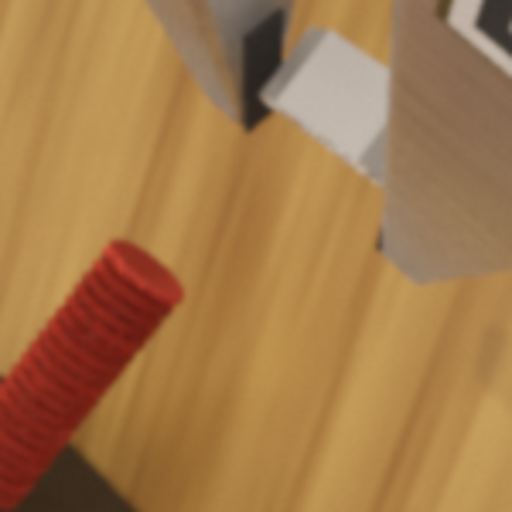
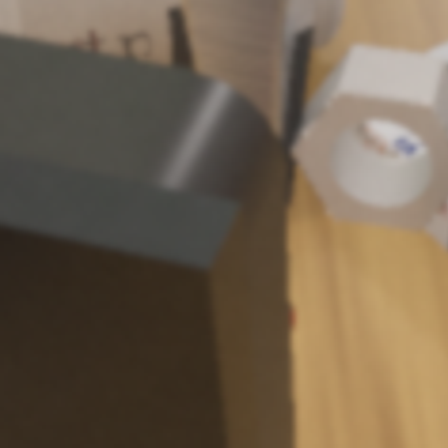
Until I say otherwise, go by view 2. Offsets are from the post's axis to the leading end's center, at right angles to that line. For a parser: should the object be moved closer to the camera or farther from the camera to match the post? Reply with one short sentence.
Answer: It should be moved farther from the camera.
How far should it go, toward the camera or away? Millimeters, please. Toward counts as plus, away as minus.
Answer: -2.6 mm
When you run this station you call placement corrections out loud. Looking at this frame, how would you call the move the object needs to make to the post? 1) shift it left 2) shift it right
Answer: 1
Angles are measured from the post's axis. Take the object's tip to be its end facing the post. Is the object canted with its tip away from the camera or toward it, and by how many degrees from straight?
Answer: Tip toward the camera, 8°
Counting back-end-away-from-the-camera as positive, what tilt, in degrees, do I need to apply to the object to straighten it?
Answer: -8 degrees
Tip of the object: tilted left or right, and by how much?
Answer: Right by 3°
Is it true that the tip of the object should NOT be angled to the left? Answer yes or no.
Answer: no
